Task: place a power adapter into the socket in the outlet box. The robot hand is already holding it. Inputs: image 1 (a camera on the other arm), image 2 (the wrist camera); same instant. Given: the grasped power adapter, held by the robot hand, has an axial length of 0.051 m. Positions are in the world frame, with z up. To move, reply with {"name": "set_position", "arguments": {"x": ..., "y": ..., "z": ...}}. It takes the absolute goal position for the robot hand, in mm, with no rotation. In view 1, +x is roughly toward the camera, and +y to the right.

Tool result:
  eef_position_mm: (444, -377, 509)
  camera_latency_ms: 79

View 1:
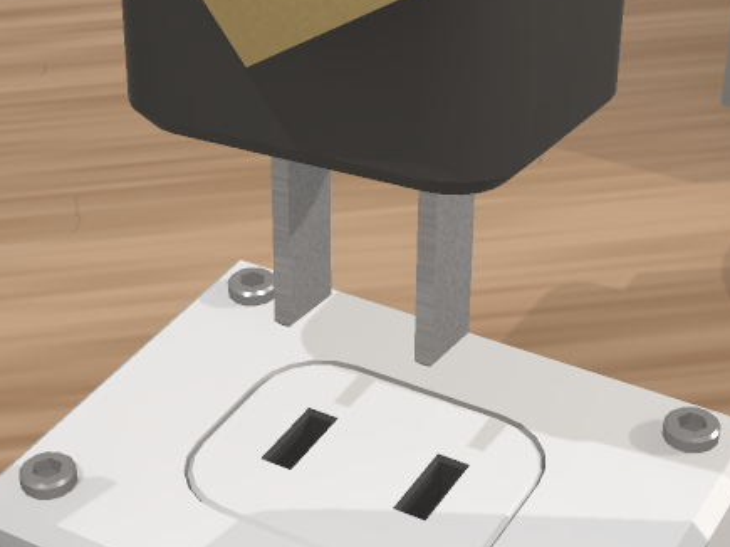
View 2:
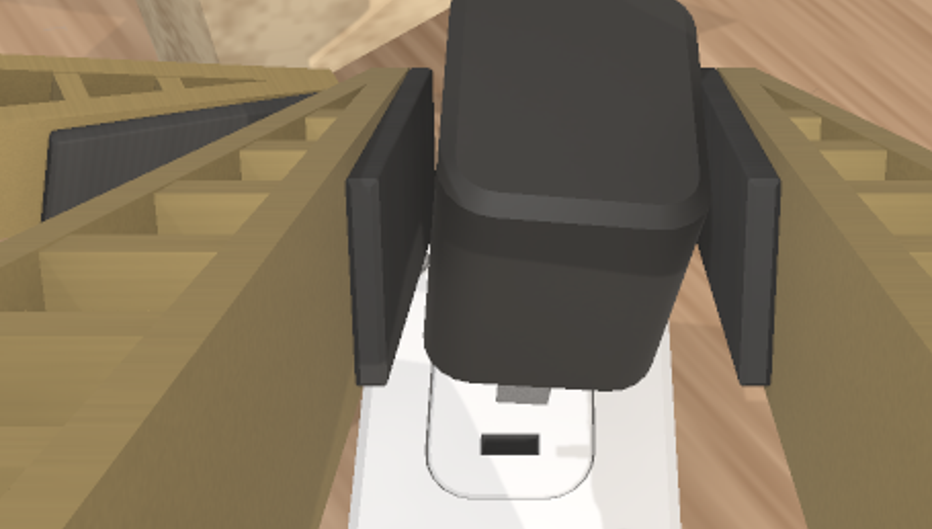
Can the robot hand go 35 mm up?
{"name": "set_position", "arguments": {"x": 444, "y": -377, "z": 544}}
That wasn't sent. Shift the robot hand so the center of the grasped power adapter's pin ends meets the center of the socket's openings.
{"name": "set_position", "arguments": {"x": 446, "y": -378, "z": 497}}
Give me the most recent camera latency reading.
79 ms
